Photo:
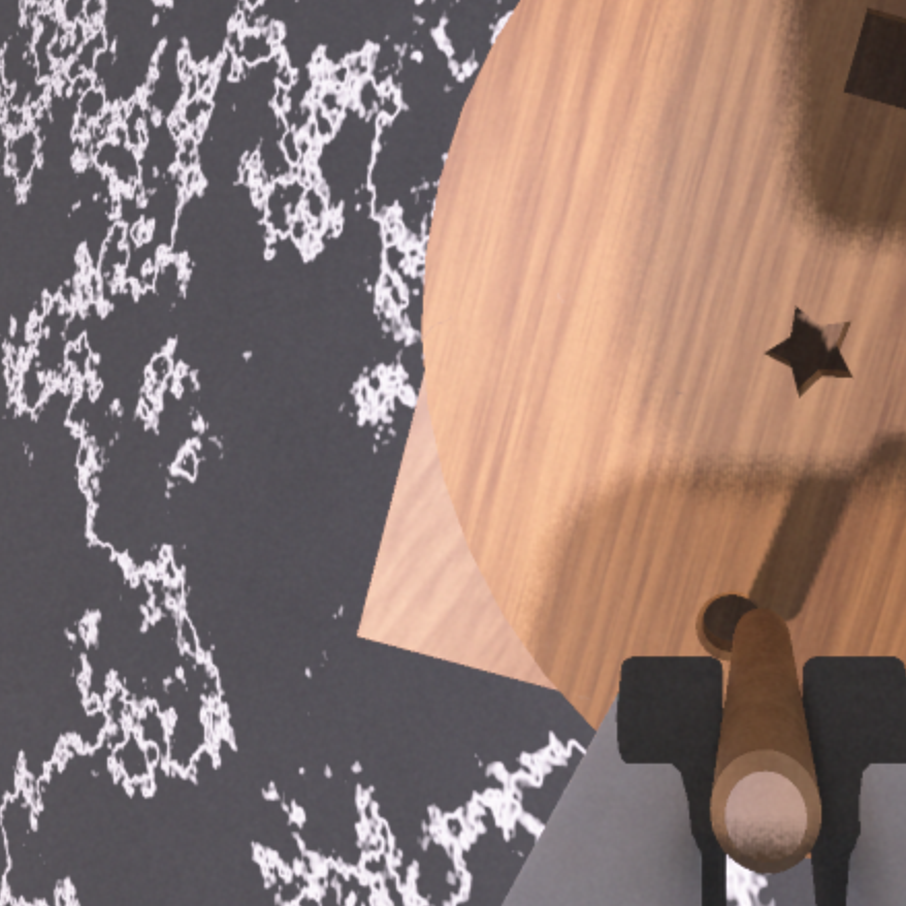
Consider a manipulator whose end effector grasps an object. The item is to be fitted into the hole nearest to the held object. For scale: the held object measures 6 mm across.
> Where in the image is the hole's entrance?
(732, 626)
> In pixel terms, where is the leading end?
(762, 637)
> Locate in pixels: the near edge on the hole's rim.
(730, 597)
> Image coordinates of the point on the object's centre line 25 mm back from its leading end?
(763, 692)
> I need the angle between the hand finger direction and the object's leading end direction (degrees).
35.6
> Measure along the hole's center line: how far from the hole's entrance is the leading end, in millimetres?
3 mm
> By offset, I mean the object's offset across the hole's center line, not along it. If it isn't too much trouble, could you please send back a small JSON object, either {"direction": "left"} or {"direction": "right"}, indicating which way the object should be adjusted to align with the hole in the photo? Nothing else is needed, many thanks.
{"direction": "left"}
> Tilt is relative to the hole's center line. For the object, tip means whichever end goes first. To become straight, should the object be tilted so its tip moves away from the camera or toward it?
It should be tilted so its tip moves toward the camera.
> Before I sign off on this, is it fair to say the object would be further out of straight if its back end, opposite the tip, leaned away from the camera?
No
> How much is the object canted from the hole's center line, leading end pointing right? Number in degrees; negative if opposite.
1.3
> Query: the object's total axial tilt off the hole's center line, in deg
19.1
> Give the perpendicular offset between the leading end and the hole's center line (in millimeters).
3
